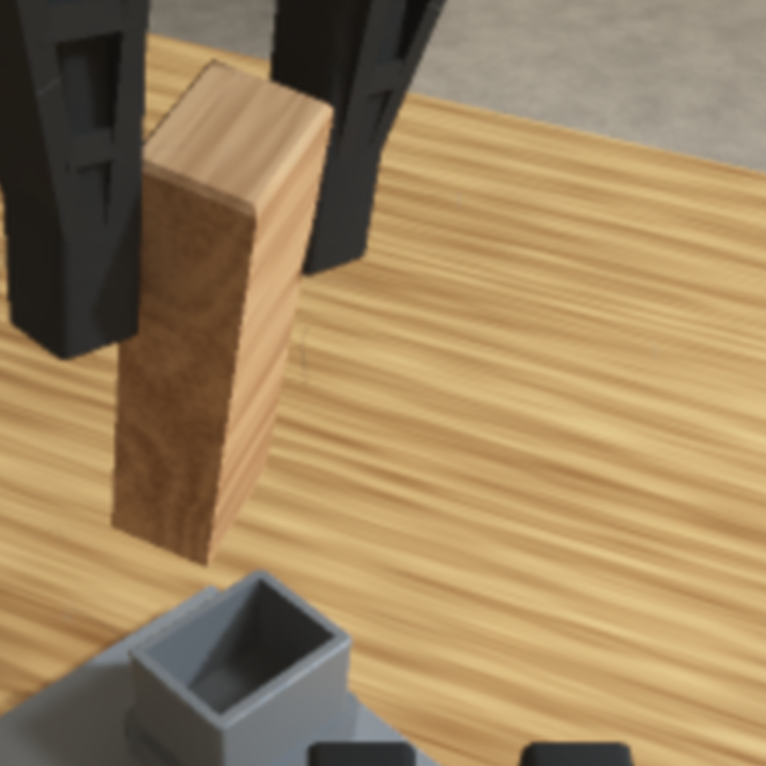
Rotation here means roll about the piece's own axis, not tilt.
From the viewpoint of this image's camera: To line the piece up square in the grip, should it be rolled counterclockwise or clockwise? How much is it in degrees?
26° clockwise
